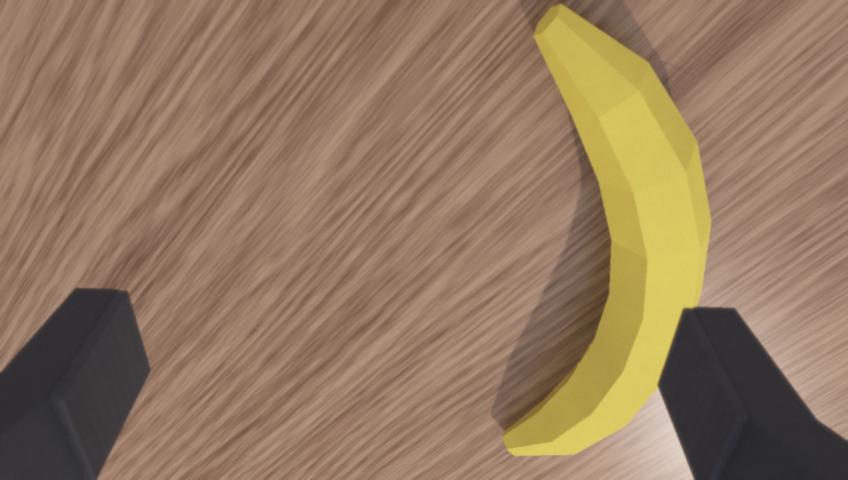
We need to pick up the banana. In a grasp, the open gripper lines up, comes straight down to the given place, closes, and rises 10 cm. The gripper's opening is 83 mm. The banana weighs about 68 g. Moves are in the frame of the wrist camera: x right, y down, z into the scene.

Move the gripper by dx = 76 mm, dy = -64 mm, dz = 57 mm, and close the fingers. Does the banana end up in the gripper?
No.

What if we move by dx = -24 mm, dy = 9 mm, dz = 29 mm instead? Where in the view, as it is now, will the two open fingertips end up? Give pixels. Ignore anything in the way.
(85, 356) and (498, 368)

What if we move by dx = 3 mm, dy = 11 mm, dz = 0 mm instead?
(162, 404) and (689, 419)

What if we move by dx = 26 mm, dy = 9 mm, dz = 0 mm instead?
(304, 386) and (831, 401)

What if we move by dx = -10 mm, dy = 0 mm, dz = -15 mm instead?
(13, 347) and (634, 365)
